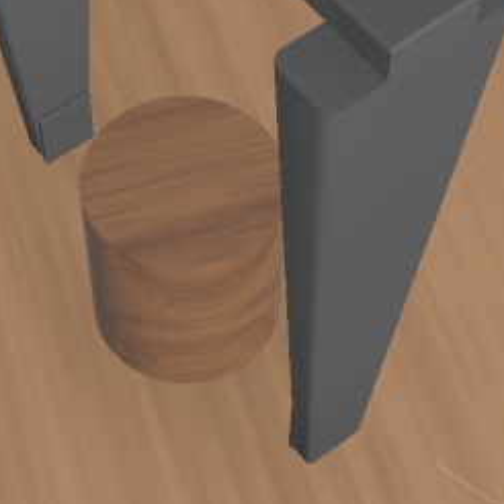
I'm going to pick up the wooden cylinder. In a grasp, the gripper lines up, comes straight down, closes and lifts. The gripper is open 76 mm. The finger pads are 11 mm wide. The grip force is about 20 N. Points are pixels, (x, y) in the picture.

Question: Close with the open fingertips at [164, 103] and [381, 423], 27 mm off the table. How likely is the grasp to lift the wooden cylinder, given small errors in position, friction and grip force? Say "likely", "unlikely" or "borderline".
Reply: borderline
